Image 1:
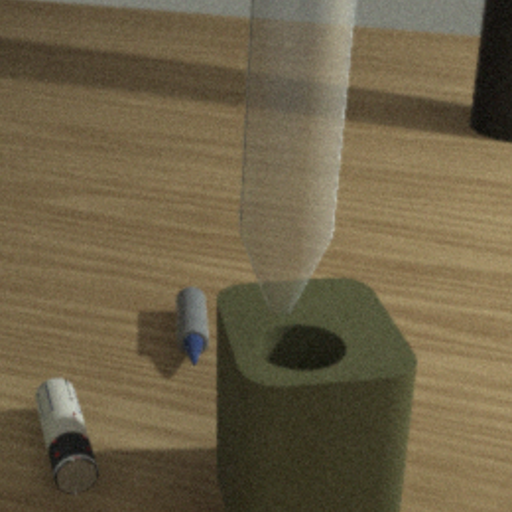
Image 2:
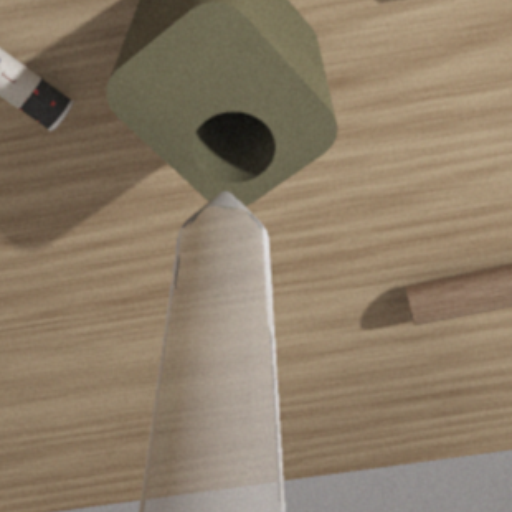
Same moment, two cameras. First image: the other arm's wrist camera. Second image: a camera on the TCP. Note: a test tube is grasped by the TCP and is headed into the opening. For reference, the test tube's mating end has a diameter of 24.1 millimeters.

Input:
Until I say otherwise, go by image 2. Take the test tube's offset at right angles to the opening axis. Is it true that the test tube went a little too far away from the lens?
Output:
Yes
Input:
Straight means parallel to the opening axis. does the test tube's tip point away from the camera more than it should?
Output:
yes
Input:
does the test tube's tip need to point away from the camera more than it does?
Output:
no
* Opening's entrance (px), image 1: [300, 346]
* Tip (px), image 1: [279, 309]
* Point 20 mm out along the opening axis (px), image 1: [304, 281]
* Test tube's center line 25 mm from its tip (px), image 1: [286, 219]
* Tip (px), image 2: [224, 200]
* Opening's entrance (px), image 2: [233, 148]
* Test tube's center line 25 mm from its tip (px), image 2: [222, 252]
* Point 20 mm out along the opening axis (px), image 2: [232, 186]
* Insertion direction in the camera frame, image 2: [-0.02, -0.47, 0.88]
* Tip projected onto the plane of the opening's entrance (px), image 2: [225, 171]
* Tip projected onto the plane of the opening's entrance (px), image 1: [278, 357]
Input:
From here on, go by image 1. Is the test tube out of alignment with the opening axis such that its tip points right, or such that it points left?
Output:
Left
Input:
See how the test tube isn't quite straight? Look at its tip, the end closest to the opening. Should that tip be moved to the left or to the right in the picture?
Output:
Right
